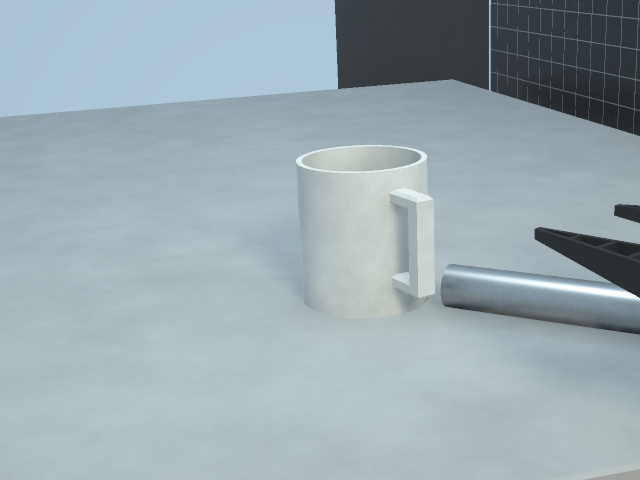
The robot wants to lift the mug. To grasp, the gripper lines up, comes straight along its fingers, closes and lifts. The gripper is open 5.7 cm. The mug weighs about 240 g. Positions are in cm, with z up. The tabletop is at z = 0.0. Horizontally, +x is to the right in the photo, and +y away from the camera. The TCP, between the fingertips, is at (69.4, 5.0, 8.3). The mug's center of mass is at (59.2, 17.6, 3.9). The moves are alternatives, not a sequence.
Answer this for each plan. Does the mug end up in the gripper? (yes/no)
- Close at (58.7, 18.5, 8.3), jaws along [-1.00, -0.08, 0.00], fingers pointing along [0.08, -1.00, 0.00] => no
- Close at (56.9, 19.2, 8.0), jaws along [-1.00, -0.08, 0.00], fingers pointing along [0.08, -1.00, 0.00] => no
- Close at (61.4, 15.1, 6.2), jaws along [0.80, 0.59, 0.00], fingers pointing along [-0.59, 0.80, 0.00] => yes
